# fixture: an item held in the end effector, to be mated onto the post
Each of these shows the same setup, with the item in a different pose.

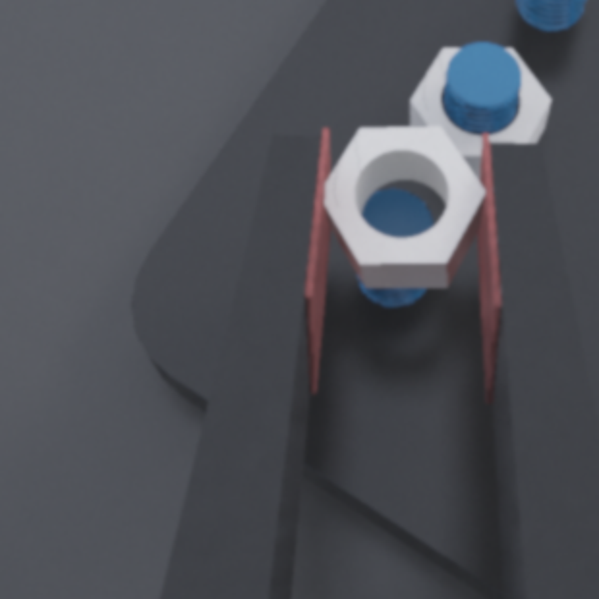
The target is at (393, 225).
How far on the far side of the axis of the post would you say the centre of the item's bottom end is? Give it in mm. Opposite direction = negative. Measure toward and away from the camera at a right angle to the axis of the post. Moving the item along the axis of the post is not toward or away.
0

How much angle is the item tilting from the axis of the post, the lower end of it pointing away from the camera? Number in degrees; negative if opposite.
1
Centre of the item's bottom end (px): (405, 221)

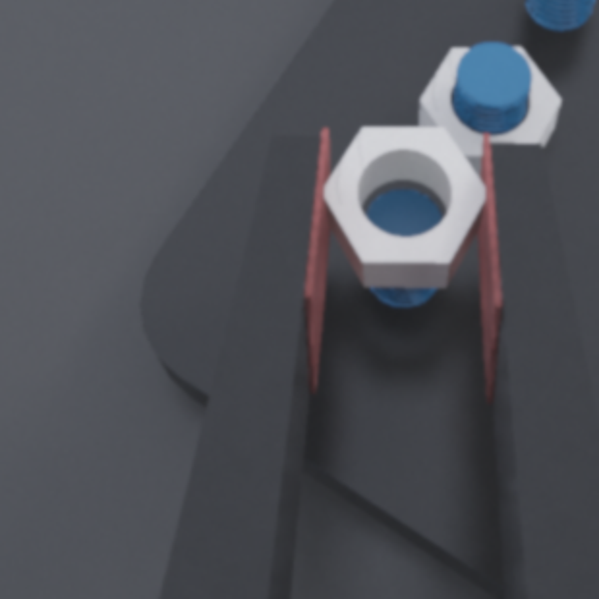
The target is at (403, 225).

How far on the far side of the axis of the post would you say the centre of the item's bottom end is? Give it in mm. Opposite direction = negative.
0

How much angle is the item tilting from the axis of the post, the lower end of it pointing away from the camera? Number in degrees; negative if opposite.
0
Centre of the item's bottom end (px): (404, 221)

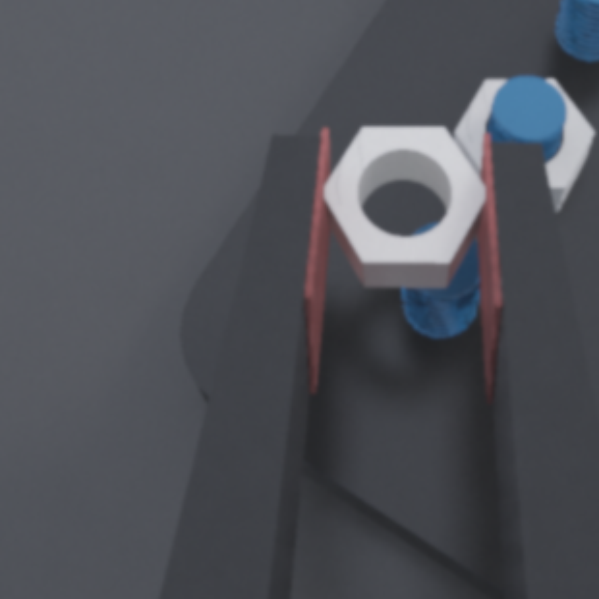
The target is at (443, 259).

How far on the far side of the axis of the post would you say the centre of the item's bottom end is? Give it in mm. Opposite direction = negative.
2

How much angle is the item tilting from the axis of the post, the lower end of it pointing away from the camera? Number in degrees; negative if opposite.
0
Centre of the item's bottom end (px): (404, 221)

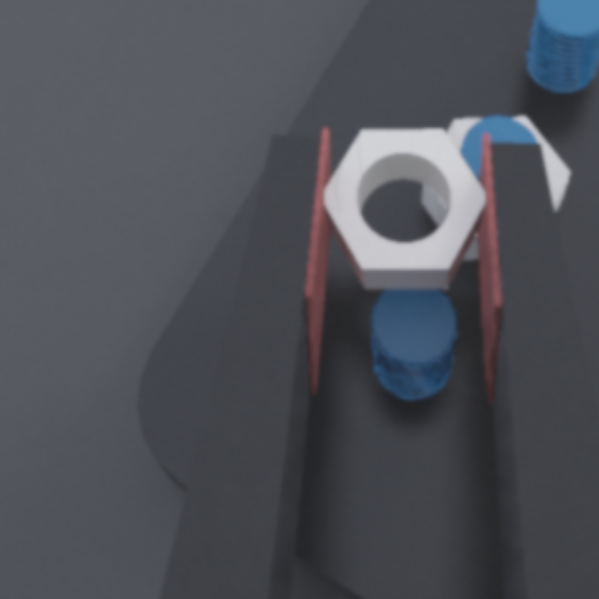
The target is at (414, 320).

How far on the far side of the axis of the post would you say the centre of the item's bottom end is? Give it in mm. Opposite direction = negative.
11

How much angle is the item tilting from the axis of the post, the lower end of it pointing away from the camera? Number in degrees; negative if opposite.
4
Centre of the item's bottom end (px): (404, 221)

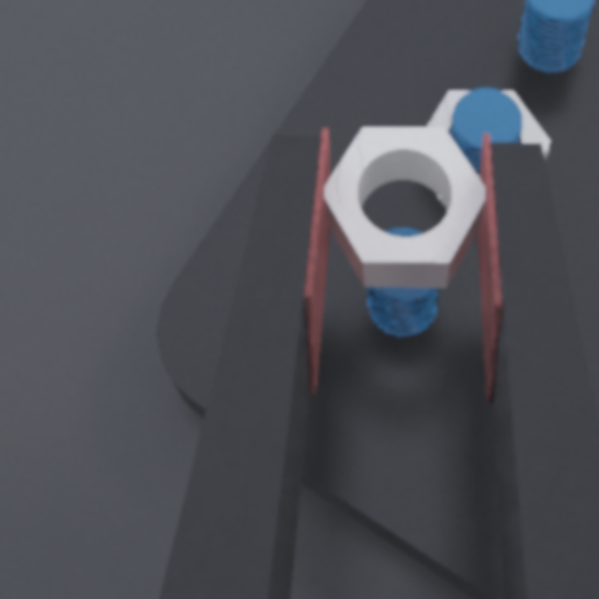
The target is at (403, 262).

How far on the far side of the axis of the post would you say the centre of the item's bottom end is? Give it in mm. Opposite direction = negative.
0

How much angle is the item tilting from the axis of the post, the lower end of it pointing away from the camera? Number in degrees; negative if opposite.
0
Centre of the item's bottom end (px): (404, 221)

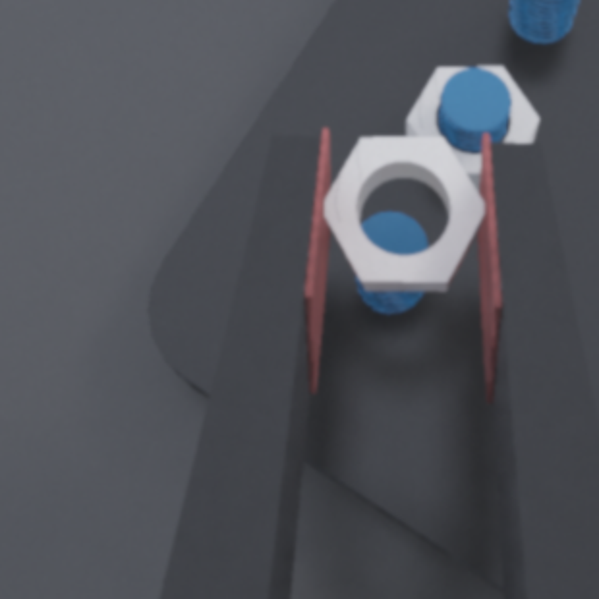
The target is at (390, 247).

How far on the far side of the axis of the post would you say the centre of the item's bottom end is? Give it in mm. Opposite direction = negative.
0

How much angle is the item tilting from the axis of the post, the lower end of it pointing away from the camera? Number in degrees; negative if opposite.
7
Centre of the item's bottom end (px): (404, 221)
